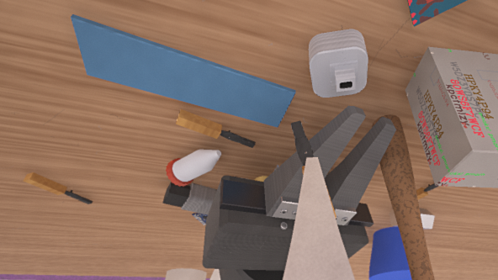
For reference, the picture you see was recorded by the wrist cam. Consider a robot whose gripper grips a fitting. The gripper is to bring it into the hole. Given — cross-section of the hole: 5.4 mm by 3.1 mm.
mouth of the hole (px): [345, 85]
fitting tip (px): [295, 123]
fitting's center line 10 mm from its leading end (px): [301, 140]
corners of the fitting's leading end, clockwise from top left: [290, 122], [300, 120], [301, 123], [291, 126]
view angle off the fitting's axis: 56 degrees
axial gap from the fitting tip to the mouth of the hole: 9.9 mm
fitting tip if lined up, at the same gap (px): [348, 100]
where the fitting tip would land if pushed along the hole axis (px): [295, 108]
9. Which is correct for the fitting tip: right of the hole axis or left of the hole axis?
left
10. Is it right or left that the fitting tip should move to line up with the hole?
right
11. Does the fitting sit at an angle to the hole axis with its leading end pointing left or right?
left
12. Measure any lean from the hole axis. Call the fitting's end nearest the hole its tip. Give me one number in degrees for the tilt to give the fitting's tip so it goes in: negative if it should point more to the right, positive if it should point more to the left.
-13°
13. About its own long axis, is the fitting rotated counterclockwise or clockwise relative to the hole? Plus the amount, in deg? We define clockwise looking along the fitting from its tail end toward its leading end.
6 degrees clockwise
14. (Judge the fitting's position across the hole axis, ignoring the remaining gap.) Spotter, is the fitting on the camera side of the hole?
No
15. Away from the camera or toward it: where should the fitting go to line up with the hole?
Toward it
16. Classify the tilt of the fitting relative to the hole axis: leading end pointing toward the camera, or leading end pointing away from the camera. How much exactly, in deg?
9 degrees toward
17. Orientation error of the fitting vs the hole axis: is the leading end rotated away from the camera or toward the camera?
toward
